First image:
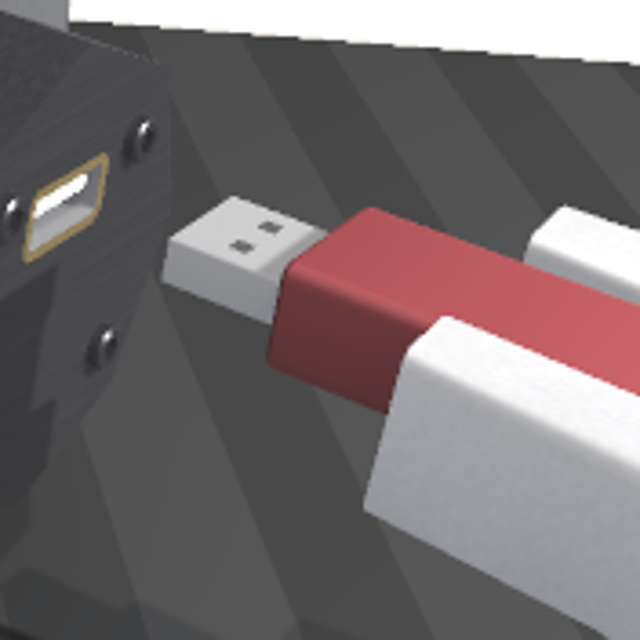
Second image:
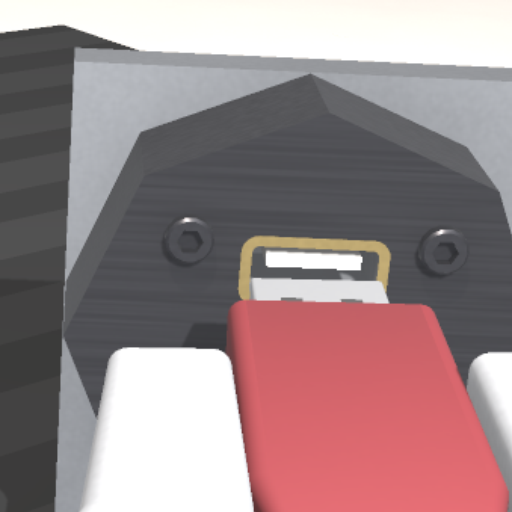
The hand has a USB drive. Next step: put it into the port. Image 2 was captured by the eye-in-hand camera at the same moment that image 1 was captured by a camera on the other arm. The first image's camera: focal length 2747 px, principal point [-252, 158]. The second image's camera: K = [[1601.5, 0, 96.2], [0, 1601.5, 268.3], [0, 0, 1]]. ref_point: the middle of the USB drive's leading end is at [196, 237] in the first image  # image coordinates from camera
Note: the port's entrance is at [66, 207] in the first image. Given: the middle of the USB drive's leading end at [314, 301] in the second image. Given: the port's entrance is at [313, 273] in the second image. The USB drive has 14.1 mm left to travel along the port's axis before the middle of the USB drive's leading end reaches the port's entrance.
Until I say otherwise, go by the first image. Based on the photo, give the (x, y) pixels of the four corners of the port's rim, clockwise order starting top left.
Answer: [36, 202], [103, 162], [94, 211], [28, 253]
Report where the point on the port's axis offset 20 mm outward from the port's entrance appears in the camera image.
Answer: [259, 279]
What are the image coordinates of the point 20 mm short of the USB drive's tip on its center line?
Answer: [399, 316]
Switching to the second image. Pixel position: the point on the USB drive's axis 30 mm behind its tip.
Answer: [352, 456]
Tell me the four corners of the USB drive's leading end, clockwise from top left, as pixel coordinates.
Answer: [250, 276], [382, 280], [378, 325], [248, 322]
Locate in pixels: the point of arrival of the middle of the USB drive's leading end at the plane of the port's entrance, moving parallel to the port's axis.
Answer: [296, 246]
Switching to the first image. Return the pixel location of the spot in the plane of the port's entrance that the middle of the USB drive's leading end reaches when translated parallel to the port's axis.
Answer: [60, 187]
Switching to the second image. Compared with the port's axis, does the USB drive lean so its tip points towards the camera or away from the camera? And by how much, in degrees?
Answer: Away, 1°
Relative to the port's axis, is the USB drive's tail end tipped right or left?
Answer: Left
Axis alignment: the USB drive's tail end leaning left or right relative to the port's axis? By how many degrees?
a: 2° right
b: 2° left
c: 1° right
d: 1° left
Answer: b
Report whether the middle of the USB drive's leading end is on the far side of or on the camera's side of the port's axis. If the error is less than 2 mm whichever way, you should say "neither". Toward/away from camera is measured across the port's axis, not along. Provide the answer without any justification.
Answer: Camera's side
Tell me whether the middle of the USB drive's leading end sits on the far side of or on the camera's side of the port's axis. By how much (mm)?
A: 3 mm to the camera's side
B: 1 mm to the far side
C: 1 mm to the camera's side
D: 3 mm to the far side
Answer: A
